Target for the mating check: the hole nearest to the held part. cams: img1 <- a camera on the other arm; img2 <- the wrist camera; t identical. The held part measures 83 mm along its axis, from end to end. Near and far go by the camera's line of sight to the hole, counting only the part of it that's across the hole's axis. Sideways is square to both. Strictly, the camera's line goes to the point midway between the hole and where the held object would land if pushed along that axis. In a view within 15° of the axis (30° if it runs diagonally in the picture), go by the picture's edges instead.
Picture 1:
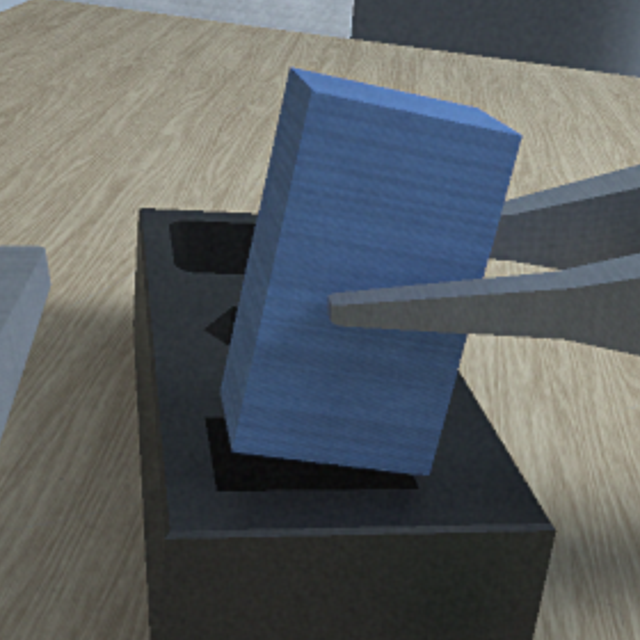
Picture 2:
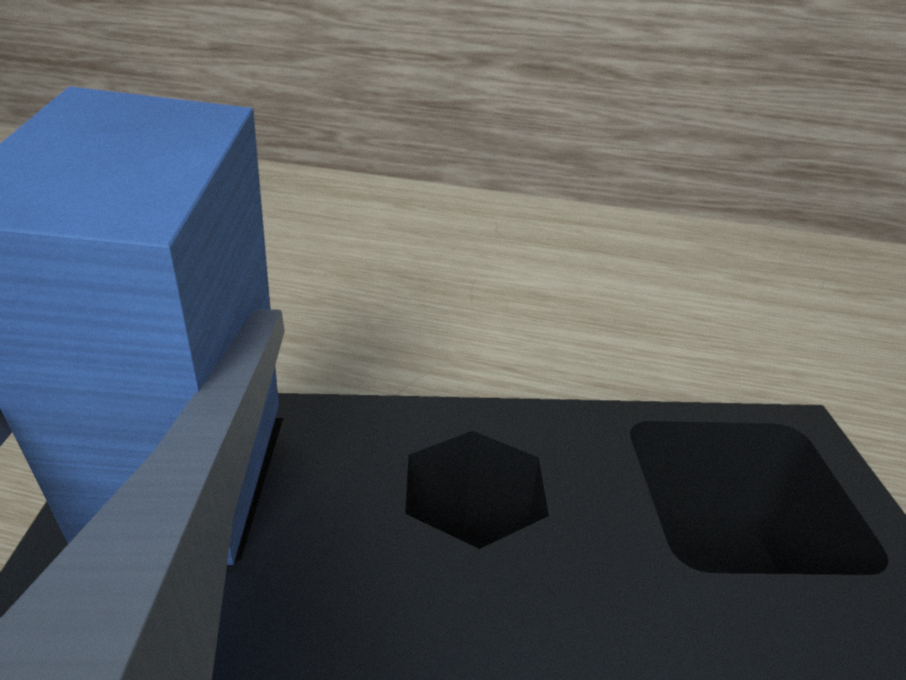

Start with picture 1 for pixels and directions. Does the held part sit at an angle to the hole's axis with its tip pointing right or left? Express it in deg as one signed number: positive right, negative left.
-6
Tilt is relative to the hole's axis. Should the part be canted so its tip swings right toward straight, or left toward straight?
Right
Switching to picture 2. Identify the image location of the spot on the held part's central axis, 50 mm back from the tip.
(149, 313)
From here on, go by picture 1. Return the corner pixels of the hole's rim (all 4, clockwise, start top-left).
(204, 417), (387, 418), (419, 489), (216, 491)
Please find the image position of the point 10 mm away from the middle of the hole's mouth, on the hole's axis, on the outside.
(312, 416)
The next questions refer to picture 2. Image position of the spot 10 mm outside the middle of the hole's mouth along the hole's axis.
(188, 450)
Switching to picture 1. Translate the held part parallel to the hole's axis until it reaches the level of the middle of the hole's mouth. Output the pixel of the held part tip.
(318, 452)
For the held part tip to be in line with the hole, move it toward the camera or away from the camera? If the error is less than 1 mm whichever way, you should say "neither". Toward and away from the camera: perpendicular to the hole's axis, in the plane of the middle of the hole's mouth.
neither
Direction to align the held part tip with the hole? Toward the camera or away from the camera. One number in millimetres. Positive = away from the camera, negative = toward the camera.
-1
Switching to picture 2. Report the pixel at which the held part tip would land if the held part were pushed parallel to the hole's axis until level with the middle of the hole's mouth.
(192, 486)
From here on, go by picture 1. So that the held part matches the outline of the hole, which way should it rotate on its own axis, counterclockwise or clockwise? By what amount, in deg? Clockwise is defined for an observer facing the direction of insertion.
counterclockwise, 1 degree
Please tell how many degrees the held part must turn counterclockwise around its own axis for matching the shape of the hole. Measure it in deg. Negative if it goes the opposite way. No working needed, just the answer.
1
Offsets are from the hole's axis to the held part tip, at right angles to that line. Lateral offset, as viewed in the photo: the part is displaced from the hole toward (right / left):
Right
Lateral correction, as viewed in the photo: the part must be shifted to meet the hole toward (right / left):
Left
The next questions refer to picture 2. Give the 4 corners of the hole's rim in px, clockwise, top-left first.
(159, 415), (283, 417), (241, 560), (82, 558)
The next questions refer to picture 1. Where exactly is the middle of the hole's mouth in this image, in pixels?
(308, 451)
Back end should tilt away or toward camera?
toward
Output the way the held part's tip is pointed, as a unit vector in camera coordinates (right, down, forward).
[-0.23, 0.93, 0.28]
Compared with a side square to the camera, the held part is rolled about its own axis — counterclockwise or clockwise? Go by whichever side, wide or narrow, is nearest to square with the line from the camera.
counterclockwise
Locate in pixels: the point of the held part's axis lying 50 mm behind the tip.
(368, 239)
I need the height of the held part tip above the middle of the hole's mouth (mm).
5 mm
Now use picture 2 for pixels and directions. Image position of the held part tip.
(188, 471)
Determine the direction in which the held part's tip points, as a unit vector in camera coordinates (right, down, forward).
[-0.12, 0.74, 0.66]
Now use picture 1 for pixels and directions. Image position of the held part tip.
(320, 433)
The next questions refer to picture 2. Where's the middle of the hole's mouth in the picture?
(195, 479)
